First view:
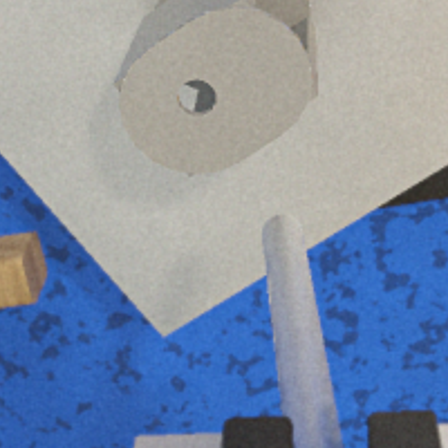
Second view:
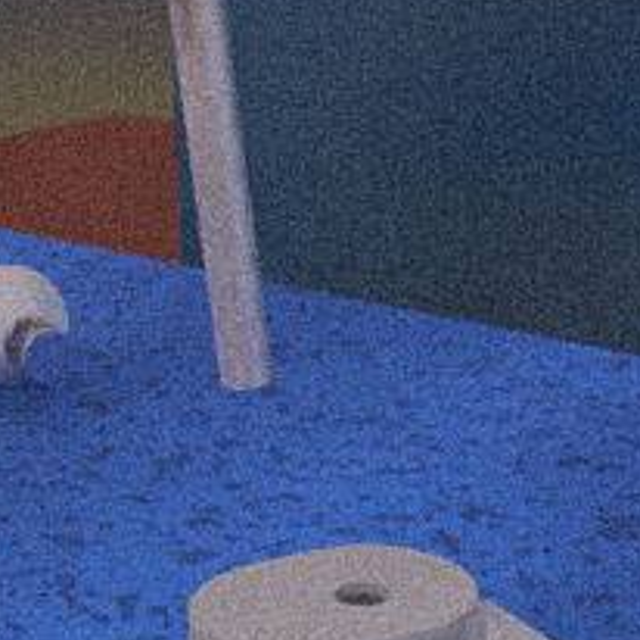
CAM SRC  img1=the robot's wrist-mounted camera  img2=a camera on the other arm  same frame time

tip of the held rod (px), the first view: [281, 232]
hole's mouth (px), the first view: [196, 97]
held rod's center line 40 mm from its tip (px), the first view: [310, 421]
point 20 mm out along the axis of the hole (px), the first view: [183, 153]
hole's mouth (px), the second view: [362, 594]
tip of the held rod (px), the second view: [247, 380]
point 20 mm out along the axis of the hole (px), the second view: [362, 435]
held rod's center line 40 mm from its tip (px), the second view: [203, 52]
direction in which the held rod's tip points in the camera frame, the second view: [0.12, 0.93, 0.34]
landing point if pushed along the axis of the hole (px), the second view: [251, 548]
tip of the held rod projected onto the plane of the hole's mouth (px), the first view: [284, 161]

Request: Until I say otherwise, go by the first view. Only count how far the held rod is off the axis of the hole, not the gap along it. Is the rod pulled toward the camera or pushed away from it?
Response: pushed

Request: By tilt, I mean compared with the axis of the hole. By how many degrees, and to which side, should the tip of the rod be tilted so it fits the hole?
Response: 6° to the right

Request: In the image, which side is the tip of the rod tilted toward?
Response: Left

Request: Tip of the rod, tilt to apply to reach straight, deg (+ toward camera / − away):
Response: 2°

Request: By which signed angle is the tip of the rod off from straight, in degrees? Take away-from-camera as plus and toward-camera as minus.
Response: +2°
